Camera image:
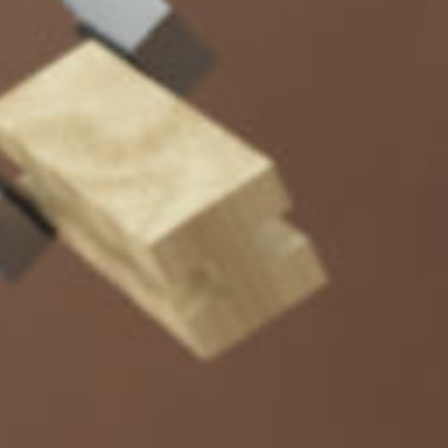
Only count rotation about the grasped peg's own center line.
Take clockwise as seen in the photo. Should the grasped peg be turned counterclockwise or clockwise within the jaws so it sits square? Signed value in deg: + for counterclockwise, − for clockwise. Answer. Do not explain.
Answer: 16.6
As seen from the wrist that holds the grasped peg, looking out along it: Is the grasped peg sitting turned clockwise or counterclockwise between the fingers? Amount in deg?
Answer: 16.6° counterclockwise
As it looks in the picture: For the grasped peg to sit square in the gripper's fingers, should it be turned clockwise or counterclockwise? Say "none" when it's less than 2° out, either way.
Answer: Counterclockwise
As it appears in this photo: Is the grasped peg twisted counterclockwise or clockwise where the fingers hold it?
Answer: Clockwise
